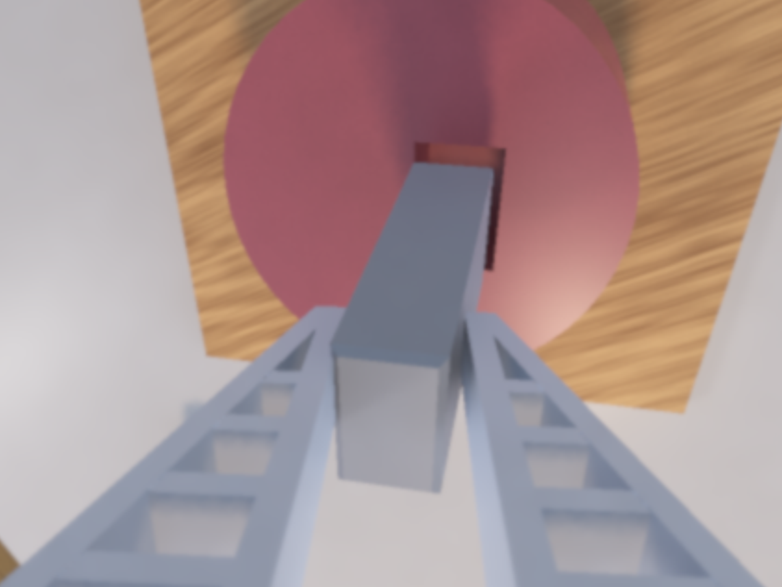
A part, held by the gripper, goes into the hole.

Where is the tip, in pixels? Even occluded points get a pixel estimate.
[450, 221]
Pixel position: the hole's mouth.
[455, 209]
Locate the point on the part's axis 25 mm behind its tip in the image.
[432, 280]
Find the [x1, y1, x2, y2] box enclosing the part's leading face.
[417, 166, 487, 272]
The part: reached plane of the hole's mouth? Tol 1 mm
No
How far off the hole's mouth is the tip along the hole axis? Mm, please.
9.6 mm
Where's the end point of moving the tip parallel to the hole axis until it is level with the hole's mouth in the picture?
[456, 203]
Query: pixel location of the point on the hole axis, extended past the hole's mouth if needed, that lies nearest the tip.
[450, 228]
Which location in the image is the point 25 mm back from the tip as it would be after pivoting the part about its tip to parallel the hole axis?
[432, 280]
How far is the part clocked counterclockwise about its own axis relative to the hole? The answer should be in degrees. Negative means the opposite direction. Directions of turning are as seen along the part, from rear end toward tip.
0
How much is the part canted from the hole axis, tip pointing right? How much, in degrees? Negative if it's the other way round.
0
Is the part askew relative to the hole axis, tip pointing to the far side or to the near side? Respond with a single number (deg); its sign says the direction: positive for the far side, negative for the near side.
0
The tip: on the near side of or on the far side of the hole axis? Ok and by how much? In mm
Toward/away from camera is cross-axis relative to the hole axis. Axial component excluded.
1.4 mm to the near side
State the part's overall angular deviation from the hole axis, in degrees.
0
